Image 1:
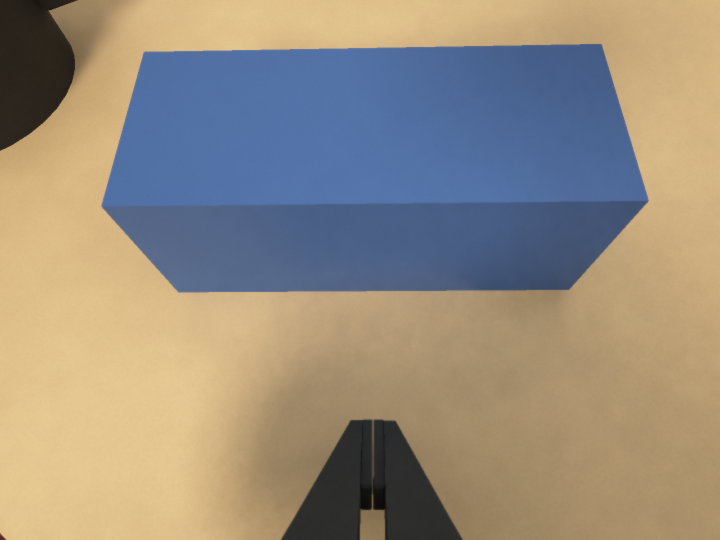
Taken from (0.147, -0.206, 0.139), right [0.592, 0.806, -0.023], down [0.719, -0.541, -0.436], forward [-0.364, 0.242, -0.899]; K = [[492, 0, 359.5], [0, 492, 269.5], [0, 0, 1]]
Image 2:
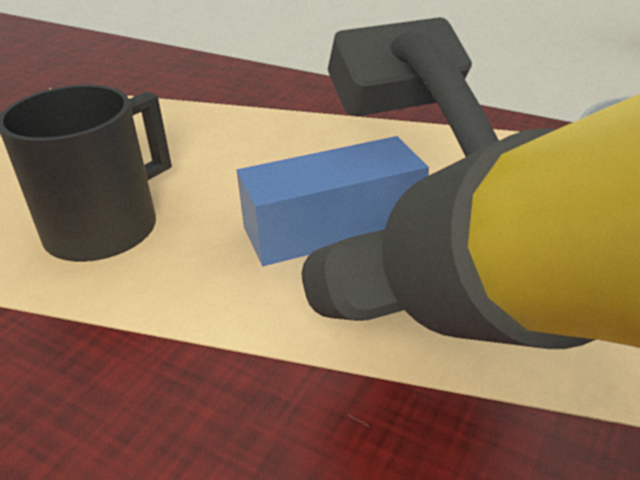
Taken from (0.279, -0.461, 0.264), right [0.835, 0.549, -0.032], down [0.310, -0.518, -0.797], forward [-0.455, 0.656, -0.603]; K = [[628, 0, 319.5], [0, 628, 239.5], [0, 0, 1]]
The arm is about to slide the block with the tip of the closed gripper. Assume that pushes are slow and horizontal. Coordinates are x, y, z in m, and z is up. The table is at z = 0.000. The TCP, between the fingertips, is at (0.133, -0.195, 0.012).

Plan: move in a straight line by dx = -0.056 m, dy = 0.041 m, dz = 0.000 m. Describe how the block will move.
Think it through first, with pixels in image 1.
The push goes from (373, 429) to (369, 195).
In image 1, it goes mostly up.
The center of mass is at (371, 179). Projected to the push's height, it's at (371, 202).
The push's line passes through the center of mass.
Pushing up, through the center of mass, slides it with almost no turn.
Answer: It slides along with almost no turn.
